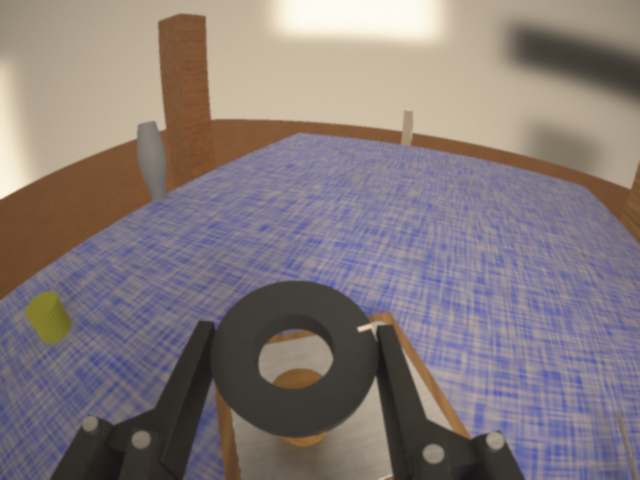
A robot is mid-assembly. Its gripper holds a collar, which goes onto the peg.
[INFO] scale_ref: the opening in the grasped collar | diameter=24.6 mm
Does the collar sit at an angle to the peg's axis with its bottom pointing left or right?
Right
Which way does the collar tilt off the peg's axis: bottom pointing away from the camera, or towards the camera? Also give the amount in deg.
Away, 16°
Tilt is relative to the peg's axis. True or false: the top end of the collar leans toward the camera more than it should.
True
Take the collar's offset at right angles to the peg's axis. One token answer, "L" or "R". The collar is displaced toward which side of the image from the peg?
L
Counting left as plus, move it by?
-0.9 mm
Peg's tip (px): [300, 392]
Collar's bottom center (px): [295, 362]
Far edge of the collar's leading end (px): [290, 297]
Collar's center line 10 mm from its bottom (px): [293, 350]
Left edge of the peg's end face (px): [269, 394]
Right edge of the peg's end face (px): [331, 390]
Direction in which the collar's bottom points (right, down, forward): [0.01, 0.68, 0.73]
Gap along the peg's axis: 20.7 mm
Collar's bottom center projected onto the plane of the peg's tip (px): [298, 393]
